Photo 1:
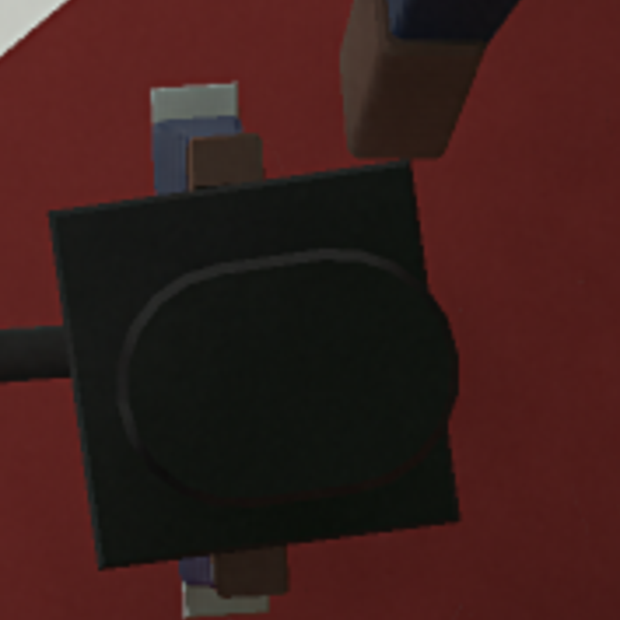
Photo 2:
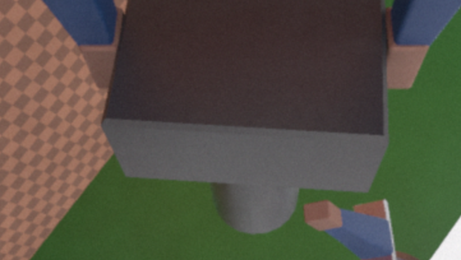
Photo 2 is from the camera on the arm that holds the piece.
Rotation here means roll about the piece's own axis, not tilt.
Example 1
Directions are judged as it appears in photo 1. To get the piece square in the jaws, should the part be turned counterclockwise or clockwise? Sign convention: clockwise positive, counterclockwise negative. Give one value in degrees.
4
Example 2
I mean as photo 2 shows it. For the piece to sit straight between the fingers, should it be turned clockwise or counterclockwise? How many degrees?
Counterclockwise, 4°
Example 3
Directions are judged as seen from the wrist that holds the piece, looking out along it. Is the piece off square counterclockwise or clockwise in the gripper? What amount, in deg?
Clockwise, 4°
